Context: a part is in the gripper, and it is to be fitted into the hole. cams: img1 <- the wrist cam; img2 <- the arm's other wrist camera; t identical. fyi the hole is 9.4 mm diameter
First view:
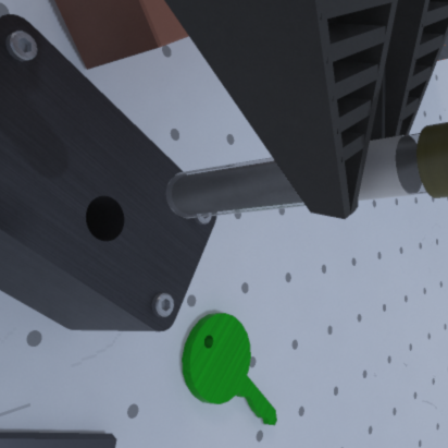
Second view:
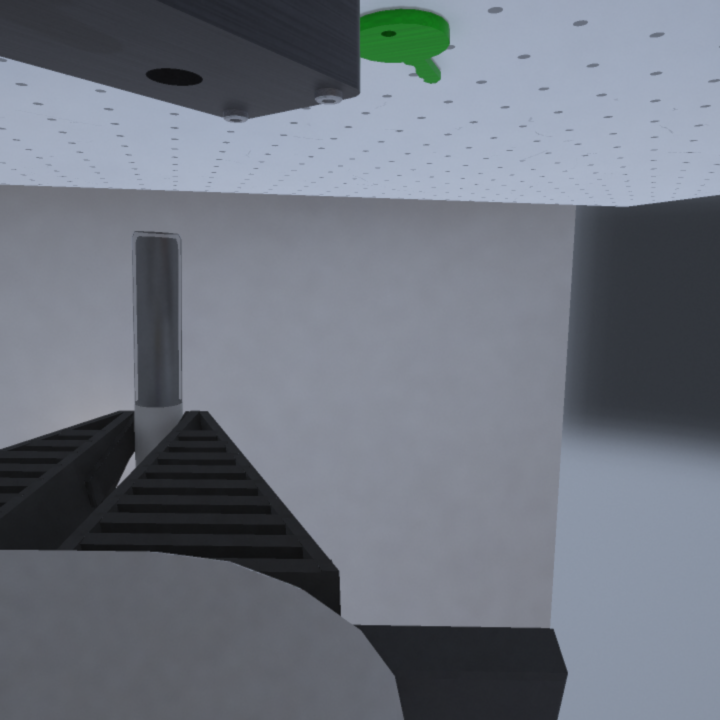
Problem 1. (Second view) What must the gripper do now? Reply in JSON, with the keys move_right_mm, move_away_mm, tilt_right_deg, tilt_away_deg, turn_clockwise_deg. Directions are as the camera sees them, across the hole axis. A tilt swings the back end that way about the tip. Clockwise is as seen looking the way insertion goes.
{"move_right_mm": 4.4, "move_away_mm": 2.2, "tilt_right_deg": 3, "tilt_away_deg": 0, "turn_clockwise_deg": 0}
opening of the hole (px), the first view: (105, 218)
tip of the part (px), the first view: (182, 195)
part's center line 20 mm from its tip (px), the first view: (269, 183)
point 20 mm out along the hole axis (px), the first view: (176, 210)
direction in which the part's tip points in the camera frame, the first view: [-0.84, 0.07, 0.53]
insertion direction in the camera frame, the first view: [-0.87, 0.08, 0.49]
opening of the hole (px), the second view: (174, 77)
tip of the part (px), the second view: (157, 232)
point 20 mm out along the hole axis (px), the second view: (181, 197)
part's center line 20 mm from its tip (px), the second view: (158, 346)
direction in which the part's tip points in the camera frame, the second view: [0.05, -0.99, -0.16]
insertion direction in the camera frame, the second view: [0.00, -0.99, -0.17]
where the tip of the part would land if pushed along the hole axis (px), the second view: (146, 70)
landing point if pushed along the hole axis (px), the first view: (85, 208)
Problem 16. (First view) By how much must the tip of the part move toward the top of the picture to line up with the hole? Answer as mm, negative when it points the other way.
-2.5
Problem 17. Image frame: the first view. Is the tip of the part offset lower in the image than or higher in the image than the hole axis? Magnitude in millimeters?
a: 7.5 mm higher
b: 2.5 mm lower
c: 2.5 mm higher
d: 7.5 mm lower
c
